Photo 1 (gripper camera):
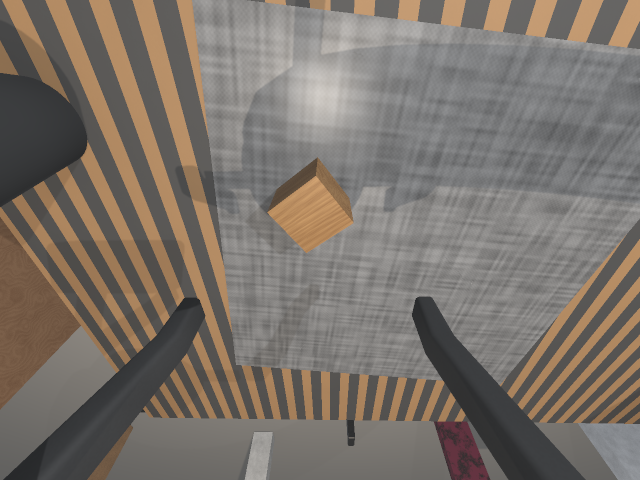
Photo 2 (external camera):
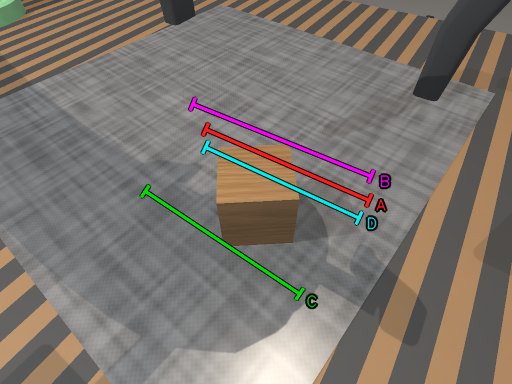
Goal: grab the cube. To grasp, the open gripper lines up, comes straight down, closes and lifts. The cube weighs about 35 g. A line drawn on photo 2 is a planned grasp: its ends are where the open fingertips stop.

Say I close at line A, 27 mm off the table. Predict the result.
It slips out as the fingers close.
